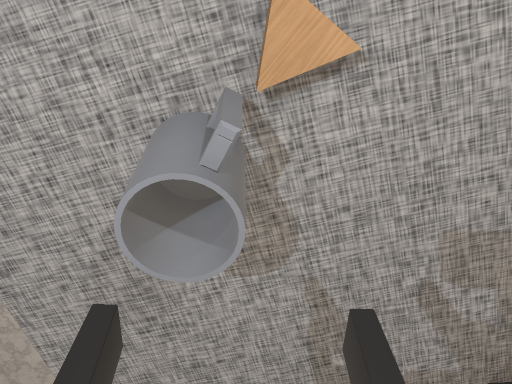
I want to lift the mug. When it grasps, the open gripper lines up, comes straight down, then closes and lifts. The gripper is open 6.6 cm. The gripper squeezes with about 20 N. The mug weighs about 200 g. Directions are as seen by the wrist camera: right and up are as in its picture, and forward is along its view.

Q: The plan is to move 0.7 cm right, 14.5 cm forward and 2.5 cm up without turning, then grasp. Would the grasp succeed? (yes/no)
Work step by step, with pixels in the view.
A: Open fingertips: [203, 215] and [311, 218]
Their height above the table: 6.7 cm
Way in: clear.
The fingers overlap it by 2.8 cm from their tips.
Width at the pads: 0.6 cm
Once gripped, the pads press on it about 5° from head-on.
Weight: about 200 g
Center of mass: [194, 177], 3.2 cm horizontally from the middle of where it's gripped
The pads can hold that.
Answer: yes

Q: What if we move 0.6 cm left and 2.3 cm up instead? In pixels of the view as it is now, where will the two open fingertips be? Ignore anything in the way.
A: [101, 246] and [326, 251]

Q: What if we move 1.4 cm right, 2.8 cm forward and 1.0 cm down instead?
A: [182, 330] and [368, 333]

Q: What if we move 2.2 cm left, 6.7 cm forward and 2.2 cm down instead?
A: [115, 331] and [266, 334]
